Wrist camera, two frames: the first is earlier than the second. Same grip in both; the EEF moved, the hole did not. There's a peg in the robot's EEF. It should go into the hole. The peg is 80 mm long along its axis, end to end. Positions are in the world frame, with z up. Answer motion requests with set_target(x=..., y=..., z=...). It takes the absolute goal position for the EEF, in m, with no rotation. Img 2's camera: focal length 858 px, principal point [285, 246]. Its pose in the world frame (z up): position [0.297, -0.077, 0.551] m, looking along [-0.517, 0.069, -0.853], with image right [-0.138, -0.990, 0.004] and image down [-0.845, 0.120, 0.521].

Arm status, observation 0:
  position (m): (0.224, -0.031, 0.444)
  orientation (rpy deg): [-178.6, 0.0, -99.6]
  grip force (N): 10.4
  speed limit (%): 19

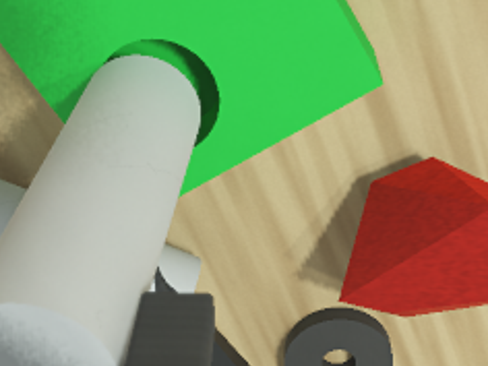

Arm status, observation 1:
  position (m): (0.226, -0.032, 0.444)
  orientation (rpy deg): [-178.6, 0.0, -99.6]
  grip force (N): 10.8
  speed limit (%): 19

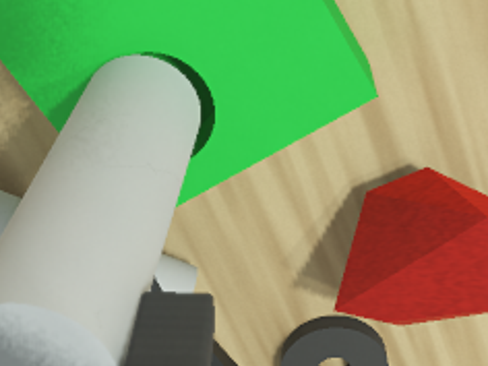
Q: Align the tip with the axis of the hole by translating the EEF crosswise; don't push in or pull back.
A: set_target(x=0.225, y=-0.034, z=0.444)
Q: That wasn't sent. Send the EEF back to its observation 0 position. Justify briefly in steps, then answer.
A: Now at (0.226, -0.032, 0.444)
Move by (-0.002, 0.001, 0.000)
x: 0.226 - 0.002 = 0.224
y: -0.032 + 0.001 = -0.031
z: 0.444 + 0.000 = 0.444
Answer: set_target(x=0.224, y=-0.031, z=0.444)
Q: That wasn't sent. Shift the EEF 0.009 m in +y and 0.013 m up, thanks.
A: set_target(x=0.226, y=-0.023, z=0.457)
